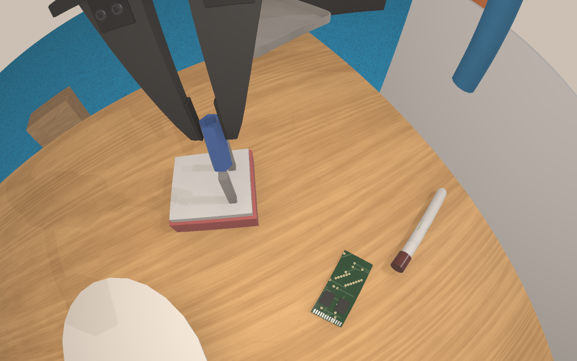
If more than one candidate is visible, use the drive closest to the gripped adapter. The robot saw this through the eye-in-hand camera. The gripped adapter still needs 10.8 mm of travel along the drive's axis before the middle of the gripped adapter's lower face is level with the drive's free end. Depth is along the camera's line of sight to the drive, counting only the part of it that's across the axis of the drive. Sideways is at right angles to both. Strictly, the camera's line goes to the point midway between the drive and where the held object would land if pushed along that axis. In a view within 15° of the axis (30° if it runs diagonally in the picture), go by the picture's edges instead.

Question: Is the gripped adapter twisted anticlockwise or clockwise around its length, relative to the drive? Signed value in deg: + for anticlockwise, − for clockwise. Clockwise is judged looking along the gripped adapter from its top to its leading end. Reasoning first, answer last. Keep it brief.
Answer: Across its leading end, its midline runs from (213, 168) to (230, 161)
Matched to the drive, that would run from (213, 165) to (231, 164)
So it's rolled about 20° anticlockwise
So: +20
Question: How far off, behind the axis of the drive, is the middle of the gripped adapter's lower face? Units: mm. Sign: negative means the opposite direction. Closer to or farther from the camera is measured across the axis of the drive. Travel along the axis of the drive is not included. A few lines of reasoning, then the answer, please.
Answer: Leading end at (222, 164), drive at (222, 175)
Gap along the axis ≈ 10.8 mm
Pushed straight on, it lands at (225, 173)
Its miss has a component of 0.8 px away from the viewer
Scale that way ≈ 1.28 px/mm
Offset = 0.8 / 1.28 = 0.6 mm
So: +0.6
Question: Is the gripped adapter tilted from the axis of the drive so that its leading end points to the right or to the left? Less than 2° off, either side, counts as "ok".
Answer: Left
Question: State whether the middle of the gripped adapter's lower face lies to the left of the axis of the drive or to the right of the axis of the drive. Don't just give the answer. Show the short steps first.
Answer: Leading end at (222, 164), drive at (222, 175)
Gap along the axis ≈ 10.8 mm
Pushed straight on, it lands at (225, 173)
Its miss has a component of 3.3 px to the right
Scale that way ≈ 1.5 px/mm
Offset = 3.3 / 1.5 = 2.2 mm
So: Right
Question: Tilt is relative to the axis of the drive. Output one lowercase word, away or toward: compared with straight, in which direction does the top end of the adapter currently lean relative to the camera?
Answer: away
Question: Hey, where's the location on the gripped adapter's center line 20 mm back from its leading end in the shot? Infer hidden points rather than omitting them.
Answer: (215, 141)
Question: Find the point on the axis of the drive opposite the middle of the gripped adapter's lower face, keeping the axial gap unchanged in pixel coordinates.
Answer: (219, 167)
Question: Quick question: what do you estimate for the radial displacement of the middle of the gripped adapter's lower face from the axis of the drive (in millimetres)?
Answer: 2.3
